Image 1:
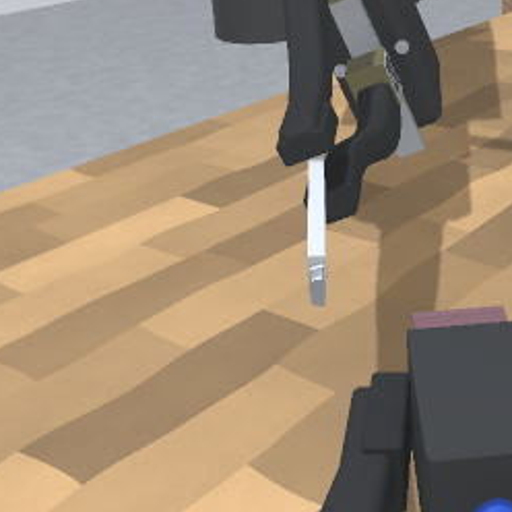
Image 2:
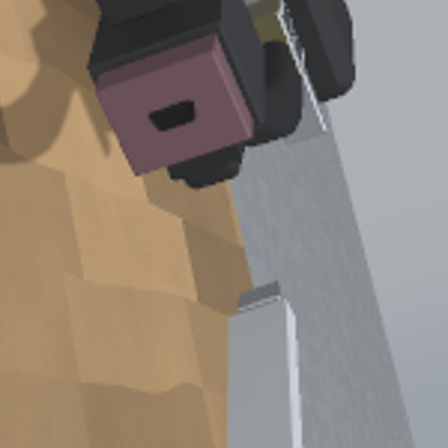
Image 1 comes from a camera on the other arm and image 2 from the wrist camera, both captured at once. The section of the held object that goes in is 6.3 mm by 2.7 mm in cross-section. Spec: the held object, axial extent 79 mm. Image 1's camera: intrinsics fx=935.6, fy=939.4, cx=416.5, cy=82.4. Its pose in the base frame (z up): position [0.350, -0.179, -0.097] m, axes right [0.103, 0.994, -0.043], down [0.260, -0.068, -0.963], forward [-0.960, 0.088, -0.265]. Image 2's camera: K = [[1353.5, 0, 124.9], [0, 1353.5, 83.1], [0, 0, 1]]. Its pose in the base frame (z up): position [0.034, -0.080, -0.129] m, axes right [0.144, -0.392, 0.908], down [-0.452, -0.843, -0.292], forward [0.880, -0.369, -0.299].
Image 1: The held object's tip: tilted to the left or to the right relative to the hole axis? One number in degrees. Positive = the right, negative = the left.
0
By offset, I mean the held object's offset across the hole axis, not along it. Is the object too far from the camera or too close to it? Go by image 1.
Too close to the camera, by 6.1 mm.
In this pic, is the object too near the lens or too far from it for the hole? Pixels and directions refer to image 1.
Too near
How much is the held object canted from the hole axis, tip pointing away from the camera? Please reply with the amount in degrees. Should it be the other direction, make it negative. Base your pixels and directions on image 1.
0
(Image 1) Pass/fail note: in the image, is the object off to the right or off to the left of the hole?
Off to the left
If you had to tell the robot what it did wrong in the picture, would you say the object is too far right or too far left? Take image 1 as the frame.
I'd say it's too far left.
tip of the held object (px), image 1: (317, 292)
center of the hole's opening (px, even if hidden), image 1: (458, 356)
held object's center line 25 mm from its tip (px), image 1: (317, 227)
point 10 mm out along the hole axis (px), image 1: (450, 322)
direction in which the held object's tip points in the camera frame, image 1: [0.10, 0.33, -0.94]
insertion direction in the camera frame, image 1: [0.10, 0.32, -0.94]
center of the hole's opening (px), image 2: (173, 116)
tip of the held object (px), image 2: (261, 293)
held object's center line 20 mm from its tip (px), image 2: (263, 381)
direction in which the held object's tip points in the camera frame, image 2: [0.08, -0.43, 0.90]
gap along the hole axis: 15.9 mm
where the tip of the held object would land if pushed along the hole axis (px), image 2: (260, 235)
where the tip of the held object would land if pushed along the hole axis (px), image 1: (317, 344)
